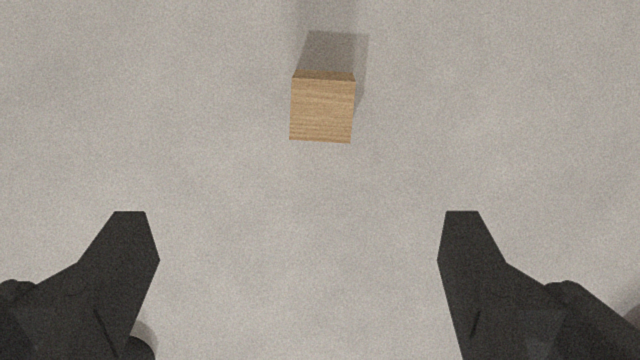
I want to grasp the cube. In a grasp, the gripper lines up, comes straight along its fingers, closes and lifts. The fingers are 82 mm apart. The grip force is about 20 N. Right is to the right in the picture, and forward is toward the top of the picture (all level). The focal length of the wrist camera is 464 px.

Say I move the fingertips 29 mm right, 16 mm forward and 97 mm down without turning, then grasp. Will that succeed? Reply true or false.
true

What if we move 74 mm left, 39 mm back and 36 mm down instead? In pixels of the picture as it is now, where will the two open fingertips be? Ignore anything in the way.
(12, 279) and (220, 279)

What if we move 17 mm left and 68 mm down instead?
(170, 160) and (364, 159)

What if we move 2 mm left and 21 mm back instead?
(154, 298) and (426, 298)

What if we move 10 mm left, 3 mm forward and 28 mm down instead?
(152, 189) and (393, 188)

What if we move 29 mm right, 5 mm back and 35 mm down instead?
(270, 204) and (500, 204)

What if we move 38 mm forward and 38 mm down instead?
(179, 80) and (426, 78)

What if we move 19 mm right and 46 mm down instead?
(246, 179) and (464, 179)

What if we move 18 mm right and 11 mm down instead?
(223, 219) and (492, 218)
